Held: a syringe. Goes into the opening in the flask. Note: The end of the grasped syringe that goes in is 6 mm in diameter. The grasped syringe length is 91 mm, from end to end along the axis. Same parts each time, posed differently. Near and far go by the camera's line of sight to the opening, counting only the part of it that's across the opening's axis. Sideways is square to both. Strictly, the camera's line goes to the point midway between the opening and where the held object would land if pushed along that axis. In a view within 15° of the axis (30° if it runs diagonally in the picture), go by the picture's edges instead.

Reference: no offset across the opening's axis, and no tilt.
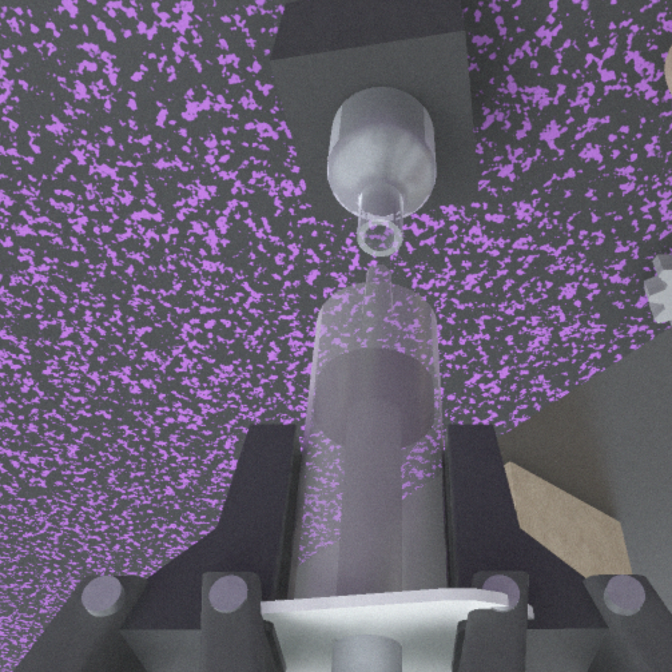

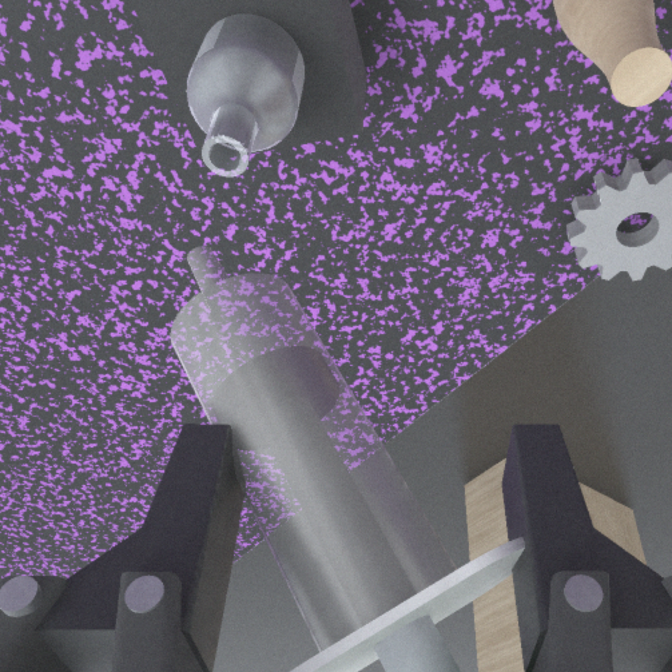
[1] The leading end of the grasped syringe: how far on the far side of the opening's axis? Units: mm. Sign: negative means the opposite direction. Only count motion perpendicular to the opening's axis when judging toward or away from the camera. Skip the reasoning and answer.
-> 2
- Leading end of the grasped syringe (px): (199, 255)
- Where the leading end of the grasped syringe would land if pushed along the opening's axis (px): (227, 166)
